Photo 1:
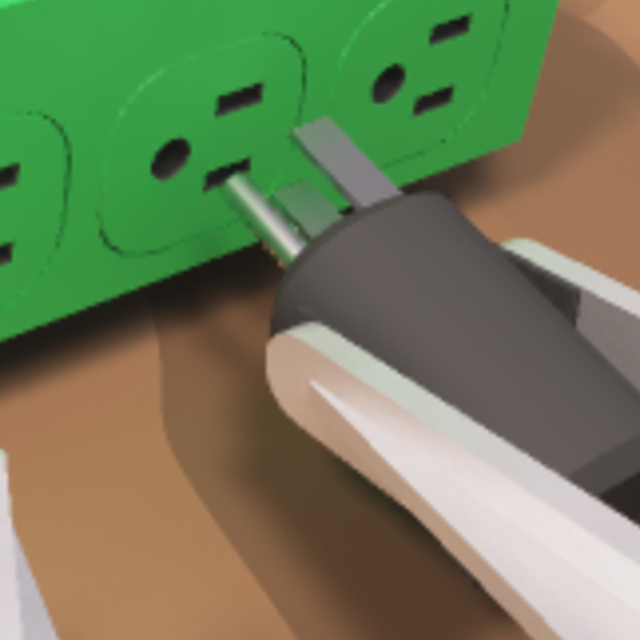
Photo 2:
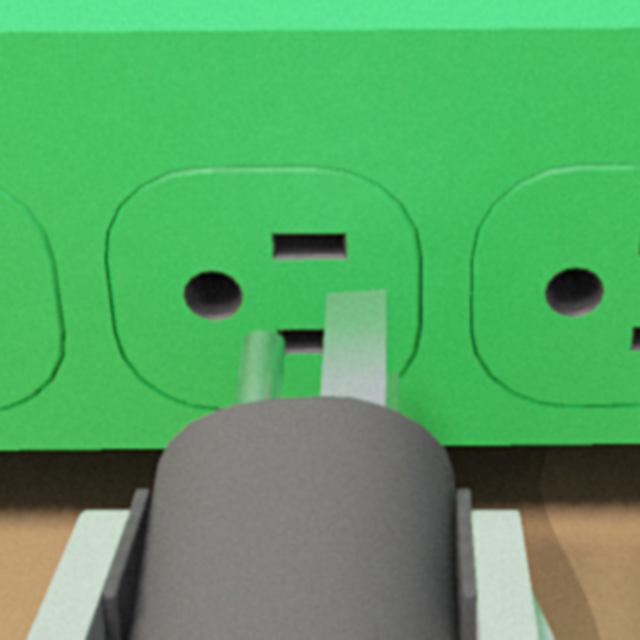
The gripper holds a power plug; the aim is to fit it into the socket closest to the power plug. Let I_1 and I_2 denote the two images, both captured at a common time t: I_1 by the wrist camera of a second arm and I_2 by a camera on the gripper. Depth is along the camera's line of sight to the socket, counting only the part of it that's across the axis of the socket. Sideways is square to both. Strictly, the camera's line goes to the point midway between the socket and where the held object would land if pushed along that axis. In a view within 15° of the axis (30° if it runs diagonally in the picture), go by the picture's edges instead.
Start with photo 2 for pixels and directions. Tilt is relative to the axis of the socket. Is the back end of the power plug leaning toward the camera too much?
No
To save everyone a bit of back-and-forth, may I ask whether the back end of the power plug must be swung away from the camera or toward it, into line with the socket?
Toward
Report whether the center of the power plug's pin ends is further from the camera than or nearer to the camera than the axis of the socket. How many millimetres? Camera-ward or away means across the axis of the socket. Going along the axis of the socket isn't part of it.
Further, 0.8 mm
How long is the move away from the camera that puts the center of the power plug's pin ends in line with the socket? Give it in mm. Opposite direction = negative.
-0.8
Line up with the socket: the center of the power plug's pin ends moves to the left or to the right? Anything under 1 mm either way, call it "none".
Left
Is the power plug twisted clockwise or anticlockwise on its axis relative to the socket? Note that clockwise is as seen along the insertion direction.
Anticlockwise
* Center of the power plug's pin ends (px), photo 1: (266, 168)
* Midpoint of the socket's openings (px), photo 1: (204, 147)
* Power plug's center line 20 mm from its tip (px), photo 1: (360, 271)
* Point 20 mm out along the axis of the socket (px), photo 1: (302, 226)
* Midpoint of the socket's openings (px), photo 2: (265, 295)
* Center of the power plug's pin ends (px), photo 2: (318, 339)
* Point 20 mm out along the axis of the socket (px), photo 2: (251, 405)
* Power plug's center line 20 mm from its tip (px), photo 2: (307, 487)
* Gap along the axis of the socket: 6.3 mm
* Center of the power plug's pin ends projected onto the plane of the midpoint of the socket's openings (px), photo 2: (320, 306)
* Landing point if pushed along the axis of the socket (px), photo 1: (237, 145)
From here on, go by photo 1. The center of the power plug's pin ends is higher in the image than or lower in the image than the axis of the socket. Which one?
Higher
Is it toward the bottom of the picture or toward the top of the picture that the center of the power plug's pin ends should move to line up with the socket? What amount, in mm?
Down, 3.0 mm
